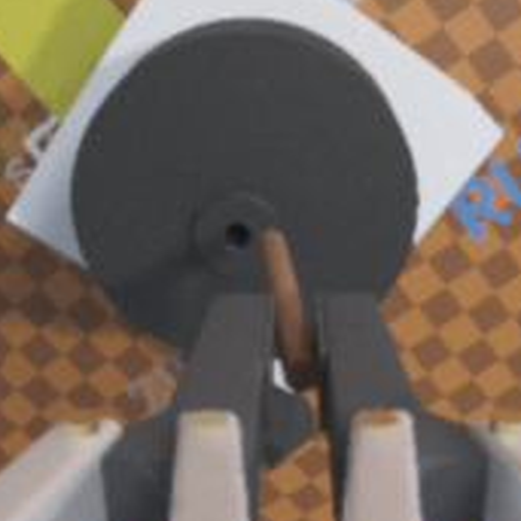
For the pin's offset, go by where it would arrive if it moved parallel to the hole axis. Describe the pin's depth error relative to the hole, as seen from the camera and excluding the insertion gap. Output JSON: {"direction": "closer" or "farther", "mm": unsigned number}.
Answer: {"direction": "closer", "mm": 4}
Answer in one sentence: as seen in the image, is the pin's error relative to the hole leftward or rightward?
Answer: Its error is rightward.
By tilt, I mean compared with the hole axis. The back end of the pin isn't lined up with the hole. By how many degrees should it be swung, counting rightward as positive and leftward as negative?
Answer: -6°
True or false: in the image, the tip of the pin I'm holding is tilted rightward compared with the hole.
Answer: False
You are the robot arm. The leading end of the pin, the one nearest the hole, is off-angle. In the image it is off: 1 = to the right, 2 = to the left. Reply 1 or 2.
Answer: 2
